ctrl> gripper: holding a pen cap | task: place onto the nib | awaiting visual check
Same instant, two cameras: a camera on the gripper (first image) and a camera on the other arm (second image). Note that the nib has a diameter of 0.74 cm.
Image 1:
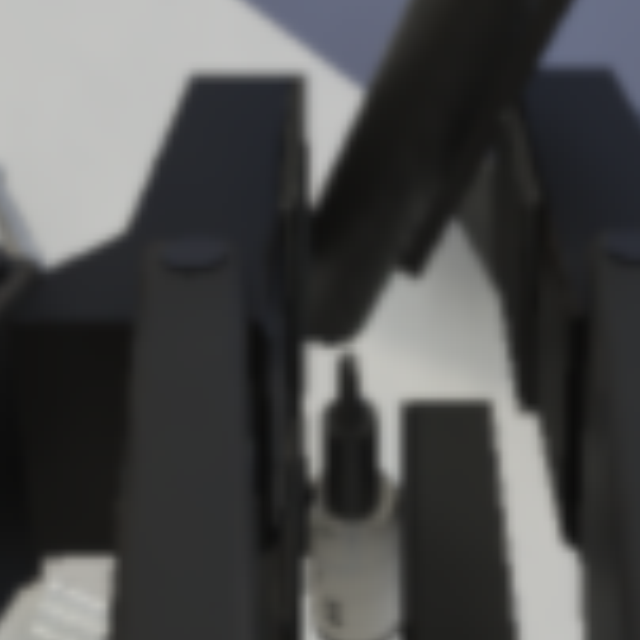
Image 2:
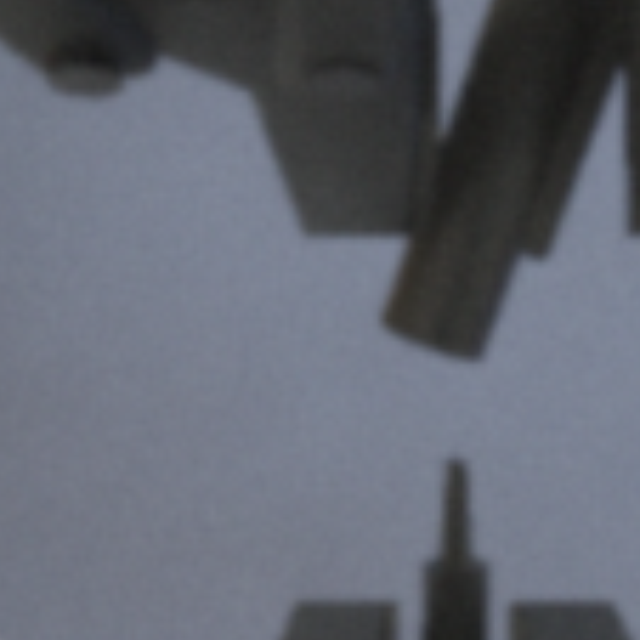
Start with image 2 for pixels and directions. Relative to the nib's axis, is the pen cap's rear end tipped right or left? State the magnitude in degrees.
right, 20°

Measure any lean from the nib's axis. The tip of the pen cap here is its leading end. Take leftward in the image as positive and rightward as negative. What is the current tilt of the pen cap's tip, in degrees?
20°

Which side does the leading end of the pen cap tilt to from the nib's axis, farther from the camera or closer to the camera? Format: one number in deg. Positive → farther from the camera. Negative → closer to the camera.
0

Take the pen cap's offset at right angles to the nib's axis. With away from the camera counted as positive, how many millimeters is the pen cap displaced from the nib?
-3 mm

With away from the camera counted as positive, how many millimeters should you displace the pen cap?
3 mm
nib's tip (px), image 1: [347, 358]
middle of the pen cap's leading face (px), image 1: [319, 309]
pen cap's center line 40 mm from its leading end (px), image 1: [461, 23]
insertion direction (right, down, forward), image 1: [0.02, 0.71, 0.70]
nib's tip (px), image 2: [456, 459]
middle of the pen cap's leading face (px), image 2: [429, 343]
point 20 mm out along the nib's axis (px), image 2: [458, 243]
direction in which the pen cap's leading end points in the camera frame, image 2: [-0.34, 0.88, 0.32]
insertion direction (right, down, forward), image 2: [0.00, 0.94, 0.35]
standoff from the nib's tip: 11 mm
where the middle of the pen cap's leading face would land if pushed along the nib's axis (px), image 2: [429, 466]
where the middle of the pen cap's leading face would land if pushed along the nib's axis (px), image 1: [322, 378]
